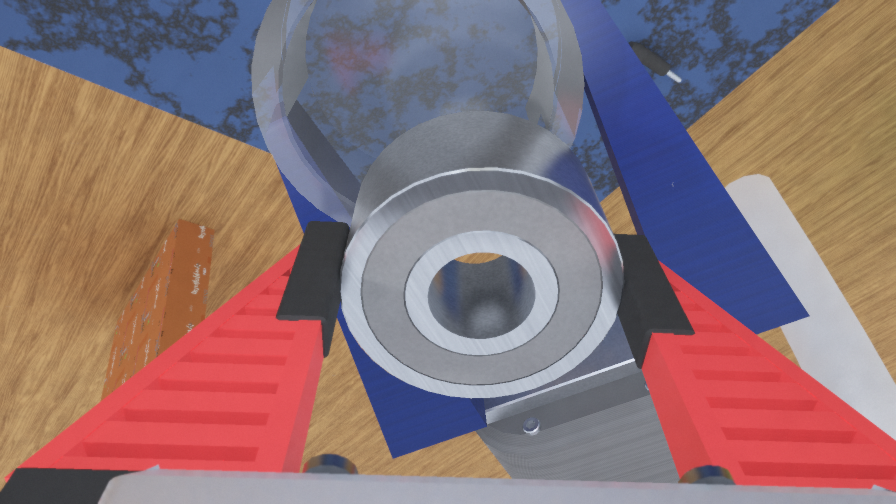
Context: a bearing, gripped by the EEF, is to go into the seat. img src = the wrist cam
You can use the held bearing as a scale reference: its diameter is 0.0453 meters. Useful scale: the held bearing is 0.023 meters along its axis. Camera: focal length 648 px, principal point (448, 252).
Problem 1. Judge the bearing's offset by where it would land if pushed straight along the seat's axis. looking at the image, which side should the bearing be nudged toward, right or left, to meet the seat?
left
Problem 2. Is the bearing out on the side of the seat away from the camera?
Yes
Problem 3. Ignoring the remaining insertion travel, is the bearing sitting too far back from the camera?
Yes.
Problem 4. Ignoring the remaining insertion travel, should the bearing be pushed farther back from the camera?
No.
